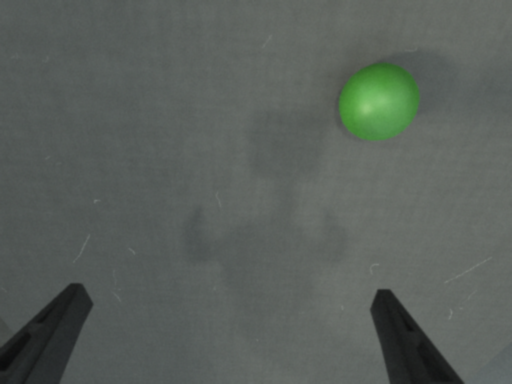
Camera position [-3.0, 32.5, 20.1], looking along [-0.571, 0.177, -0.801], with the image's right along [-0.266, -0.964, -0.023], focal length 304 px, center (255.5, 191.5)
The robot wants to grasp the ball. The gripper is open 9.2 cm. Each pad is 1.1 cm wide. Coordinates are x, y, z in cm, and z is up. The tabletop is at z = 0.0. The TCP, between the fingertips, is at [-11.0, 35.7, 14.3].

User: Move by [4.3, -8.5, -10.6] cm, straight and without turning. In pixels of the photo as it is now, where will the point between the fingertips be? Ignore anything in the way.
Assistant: [393, 21]

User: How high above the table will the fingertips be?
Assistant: 3.7 cm

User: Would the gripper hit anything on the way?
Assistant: No

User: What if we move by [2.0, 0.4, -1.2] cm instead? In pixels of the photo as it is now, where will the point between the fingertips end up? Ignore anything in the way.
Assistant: [201, 229]

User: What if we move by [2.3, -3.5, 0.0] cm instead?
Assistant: [329, 226]

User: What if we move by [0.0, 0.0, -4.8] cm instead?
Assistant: [239, 203]

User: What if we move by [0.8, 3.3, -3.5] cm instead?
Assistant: [156, 223]

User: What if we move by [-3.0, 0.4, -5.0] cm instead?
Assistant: [249, 245]

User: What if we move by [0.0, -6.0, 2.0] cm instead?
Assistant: [465, 336]
